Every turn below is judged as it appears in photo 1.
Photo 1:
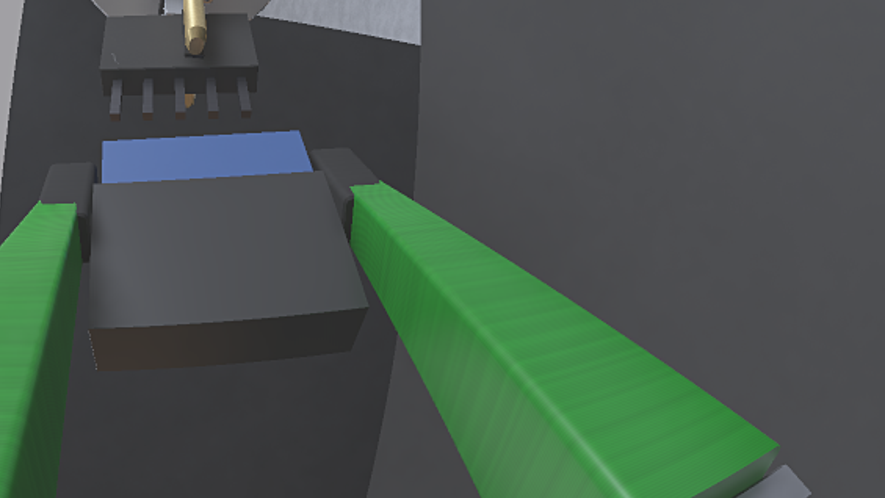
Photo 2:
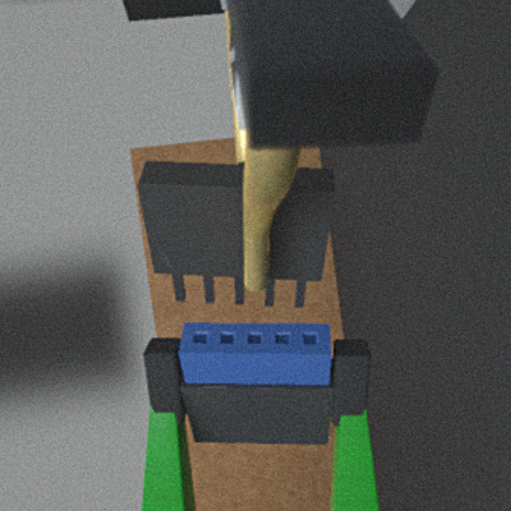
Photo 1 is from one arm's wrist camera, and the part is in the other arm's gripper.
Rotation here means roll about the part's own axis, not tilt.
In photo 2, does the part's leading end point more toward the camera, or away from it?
Away
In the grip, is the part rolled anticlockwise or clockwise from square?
Anticlockwise
